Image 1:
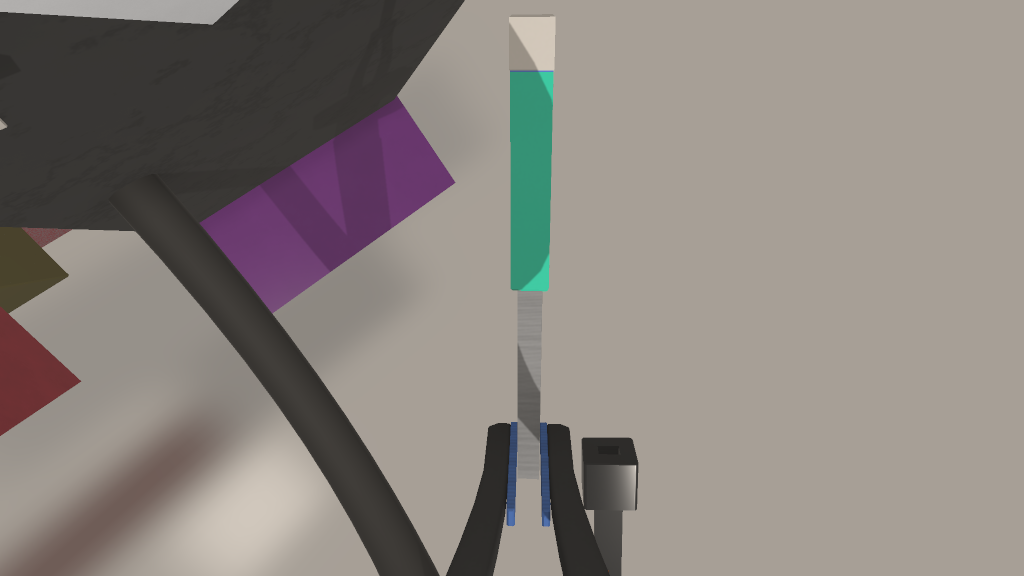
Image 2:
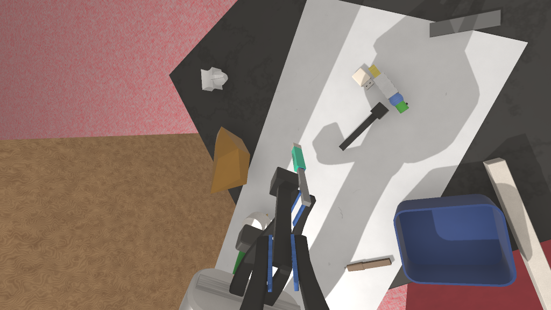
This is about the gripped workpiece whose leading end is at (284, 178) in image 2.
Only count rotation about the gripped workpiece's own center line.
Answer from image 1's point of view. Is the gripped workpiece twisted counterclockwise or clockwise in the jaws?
Counterclockwise
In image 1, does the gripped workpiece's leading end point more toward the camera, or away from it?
Toward
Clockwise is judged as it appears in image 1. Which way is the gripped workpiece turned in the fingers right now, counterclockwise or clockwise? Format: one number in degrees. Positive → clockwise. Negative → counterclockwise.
-24
